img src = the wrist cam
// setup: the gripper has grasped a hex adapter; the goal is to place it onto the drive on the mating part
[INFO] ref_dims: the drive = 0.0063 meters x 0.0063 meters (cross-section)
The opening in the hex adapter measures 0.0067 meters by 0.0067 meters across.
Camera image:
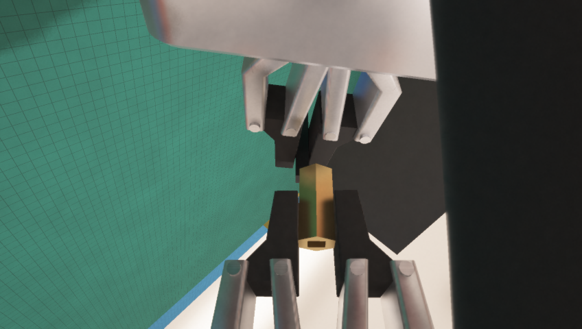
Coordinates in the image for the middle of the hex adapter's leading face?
(315, 173)
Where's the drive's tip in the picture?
(302, 179)
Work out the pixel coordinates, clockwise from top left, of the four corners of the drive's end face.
(295, 175), (309, 175), (309, 183), (295, 183)
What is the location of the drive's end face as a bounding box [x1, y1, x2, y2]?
[295, 175, 309, 183]
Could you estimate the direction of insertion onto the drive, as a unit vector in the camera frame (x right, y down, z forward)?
[0.02, -0.81, 0.59]
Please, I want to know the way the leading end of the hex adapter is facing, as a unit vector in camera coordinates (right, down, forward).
[0.03, -0.82, 0.57]
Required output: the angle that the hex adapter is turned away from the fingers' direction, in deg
2
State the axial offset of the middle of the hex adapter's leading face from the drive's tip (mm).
1.5
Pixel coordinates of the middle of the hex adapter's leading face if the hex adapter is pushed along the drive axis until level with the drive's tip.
(315, 170)
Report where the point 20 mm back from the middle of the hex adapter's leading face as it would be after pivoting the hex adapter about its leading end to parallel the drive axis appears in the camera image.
(316, 214)
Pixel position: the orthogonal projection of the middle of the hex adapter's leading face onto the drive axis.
(302, 182)
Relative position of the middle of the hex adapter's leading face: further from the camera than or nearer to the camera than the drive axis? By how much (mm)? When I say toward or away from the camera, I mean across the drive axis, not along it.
6.9 mm nearer
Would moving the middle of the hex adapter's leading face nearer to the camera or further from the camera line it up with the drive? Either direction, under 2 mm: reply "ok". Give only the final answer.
further
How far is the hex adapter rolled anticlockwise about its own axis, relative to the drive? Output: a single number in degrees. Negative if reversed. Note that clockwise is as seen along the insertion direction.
1
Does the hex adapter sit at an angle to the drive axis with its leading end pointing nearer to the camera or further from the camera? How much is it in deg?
1 degree nearer
